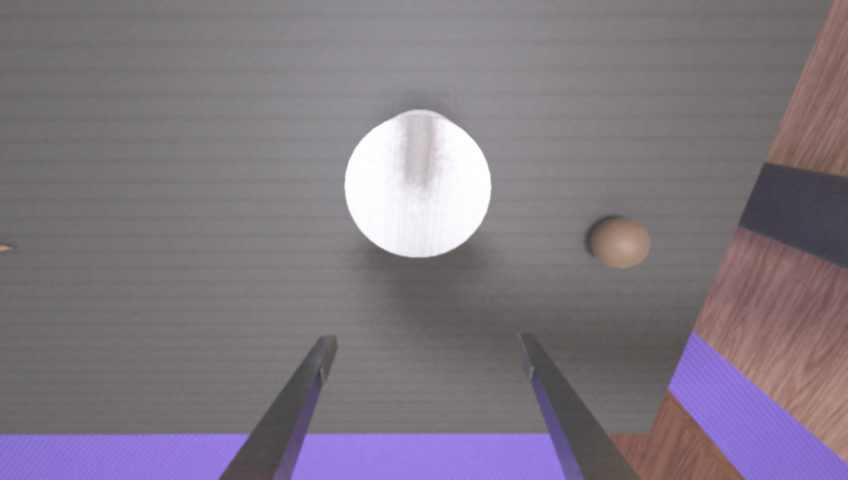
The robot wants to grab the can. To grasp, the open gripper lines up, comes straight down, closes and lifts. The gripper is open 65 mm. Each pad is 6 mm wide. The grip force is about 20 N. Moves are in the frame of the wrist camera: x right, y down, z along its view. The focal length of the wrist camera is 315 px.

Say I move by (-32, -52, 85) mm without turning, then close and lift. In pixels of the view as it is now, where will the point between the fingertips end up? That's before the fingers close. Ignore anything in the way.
(374, 216)

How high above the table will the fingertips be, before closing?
78 mm

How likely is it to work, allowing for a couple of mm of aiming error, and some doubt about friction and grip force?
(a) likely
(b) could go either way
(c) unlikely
c

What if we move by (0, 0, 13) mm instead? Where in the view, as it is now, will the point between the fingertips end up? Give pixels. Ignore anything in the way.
(426, 330)

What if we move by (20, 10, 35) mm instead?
(467, 338)

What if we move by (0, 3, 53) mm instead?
(425, 314)

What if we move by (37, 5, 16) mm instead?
(515, 339)

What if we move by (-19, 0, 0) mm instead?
(372, 340)

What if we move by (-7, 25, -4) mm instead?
(406, 414)

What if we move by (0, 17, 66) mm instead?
(425, 334)

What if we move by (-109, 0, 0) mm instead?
(127, 339)
